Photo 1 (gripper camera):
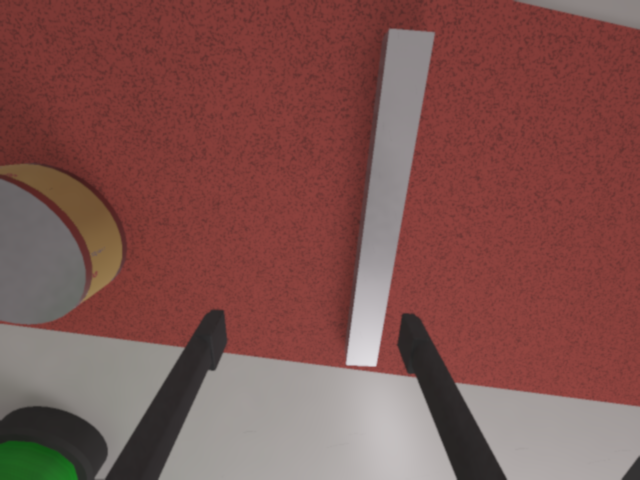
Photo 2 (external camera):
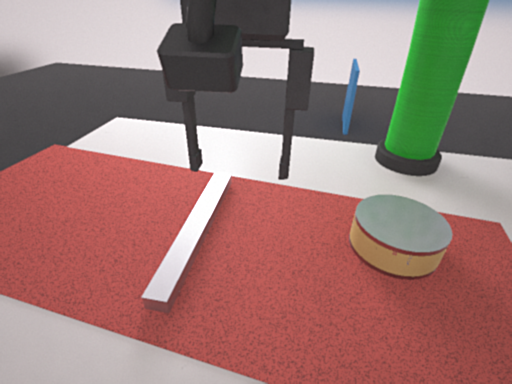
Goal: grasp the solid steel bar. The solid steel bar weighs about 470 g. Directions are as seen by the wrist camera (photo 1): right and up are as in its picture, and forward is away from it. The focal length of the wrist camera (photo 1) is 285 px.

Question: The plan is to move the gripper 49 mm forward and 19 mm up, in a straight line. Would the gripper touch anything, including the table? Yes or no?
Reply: Yes
